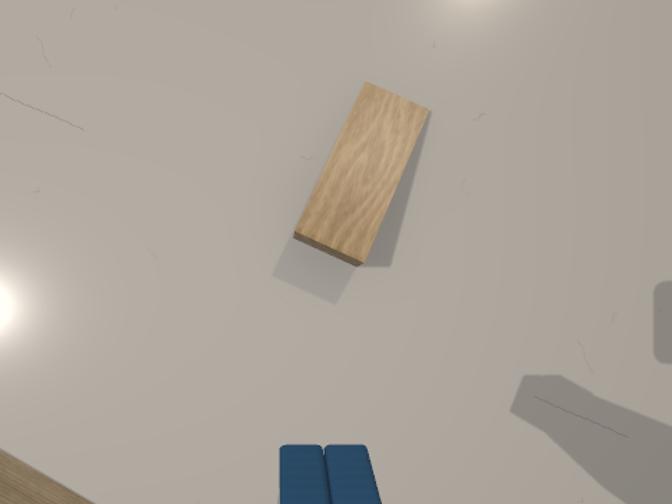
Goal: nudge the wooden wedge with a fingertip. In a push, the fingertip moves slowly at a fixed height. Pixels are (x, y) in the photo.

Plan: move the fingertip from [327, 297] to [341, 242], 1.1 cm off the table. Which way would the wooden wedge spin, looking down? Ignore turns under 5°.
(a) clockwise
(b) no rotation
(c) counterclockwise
b
